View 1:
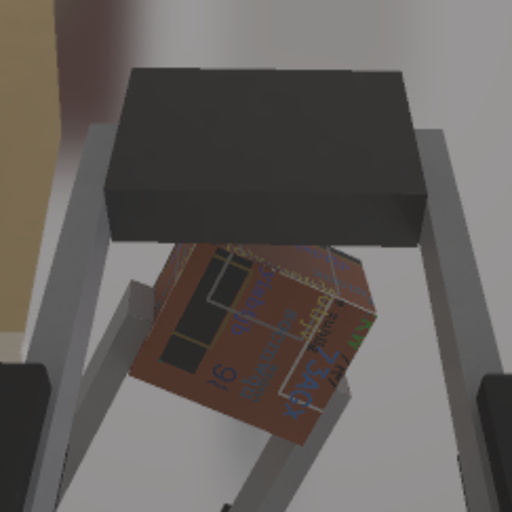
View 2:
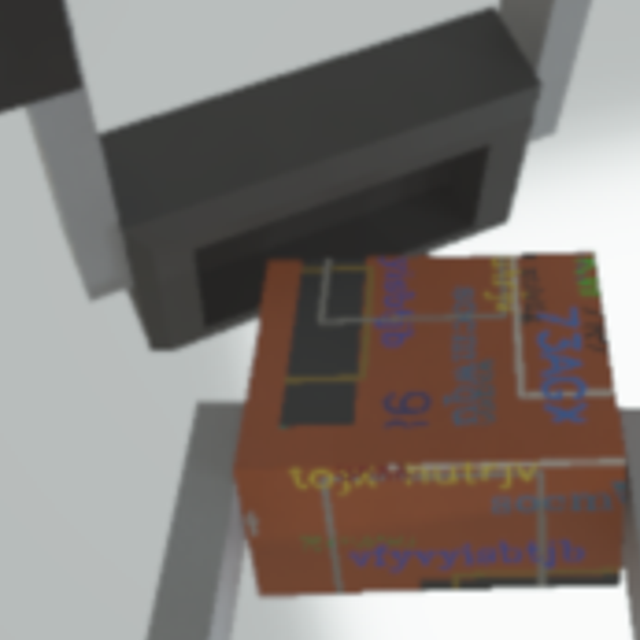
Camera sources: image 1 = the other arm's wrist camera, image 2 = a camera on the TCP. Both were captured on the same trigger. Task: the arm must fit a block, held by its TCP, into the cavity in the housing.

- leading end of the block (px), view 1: (286, 250)
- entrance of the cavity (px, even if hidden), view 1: (262, 184)
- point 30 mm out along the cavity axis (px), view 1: (262, 280)
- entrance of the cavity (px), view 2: (345, 237)
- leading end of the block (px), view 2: (436, 318)
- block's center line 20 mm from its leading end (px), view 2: (434, 442)
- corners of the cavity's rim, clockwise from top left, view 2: (193, 250), (490, 143), (474, 227), (205, 328)
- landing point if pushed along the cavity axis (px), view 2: (381, 213)
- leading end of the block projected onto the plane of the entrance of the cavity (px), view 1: (288, 196)
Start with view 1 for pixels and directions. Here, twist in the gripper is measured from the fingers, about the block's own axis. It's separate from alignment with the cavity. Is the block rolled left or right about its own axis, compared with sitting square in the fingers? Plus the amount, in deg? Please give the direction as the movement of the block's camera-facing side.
3° left
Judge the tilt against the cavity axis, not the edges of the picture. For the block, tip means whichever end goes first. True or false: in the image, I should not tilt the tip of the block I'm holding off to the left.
False
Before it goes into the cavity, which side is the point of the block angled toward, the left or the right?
It's angled toward the right.
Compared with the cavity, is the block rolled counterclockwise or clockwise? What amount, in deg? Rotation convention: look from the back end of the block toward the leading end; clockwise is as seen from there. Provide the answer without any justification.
2° counterclockwise
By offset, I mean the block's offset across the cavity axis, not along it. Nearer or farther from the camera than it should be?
nearer
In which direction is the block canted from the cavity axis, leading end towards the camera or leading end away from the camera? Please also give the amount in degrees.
24° away
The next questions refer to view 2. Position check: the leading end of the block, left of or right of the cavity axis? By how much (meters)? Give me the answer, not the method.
0.0054 m right
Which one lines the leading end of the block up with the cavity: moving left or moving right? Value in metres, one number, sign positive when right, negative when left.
-0.0054
